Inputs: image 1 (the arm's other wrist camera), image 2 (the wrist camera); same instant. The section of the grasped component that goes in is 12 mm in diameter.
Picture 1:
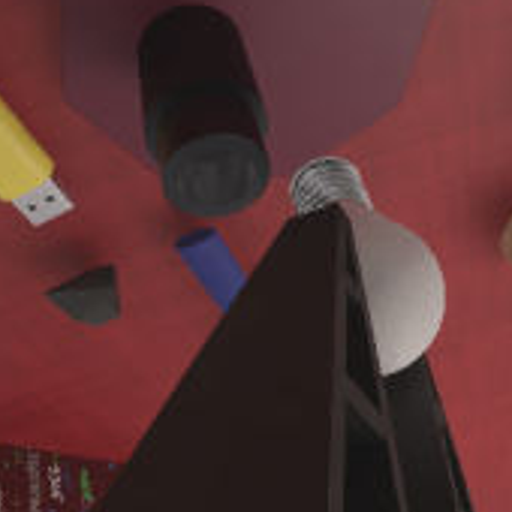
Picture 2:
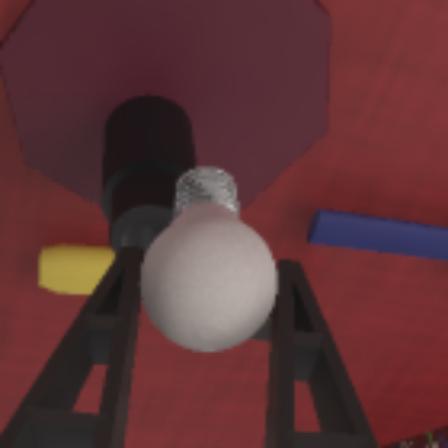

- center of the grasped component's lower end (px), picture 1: [323, 182]
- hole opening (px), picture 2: [153, 240]
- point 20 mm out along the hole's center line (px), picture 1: [237, 270]
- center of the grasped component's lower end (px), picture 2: [205, 189]
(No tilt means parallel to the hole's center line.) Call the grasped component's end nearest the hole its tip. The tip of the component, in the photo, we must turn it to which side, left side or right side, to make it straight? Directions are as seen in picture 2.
left
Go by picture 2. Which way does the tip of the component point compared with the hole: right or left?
Right
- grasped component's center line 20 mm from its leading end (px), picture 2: [207, 258]
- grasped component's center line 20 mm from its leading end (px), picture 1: [353, 267]
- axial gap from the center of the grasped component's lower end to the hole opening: 2.4 mm
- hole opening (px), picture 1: [217, 179]
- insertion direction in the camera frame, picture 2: [-0.06, -0.70, 0.71]
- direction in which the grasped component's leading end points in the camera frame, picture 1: [-0.18, -0.71, 0.68]
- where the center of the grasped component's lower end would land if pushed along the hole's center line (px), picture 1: [320, 173]
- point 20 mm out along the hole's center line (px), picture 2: [156, 309]
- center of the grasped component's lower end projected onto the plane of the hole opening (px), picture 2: [204, 182]
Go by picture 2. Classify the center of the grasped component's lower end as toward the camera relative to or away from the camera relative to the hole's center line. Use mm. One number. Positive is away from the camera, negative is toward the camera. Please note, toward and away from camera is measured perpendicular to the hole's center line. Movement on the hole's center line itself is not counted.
-13.5
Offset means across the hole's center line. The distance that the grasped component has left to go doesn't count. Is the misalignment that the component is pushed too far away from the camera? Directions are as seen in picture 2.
No
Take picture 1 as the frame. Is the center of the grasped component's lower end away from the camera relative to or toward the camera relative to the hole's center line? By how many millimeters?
5.4 mm away
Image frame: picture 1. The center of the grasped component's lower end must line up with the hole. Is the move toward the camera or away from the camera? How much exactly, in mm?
5.4 mm toward
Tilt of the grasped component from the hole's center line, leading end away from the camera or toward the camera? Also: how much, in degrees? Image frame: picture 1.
4° away
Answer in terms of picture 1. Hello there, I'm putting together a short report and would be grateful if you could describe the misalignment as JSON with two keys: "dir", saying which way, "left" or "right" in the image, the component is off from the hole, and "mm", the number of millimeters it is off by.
{"dir": "right", "mm": 16.8}
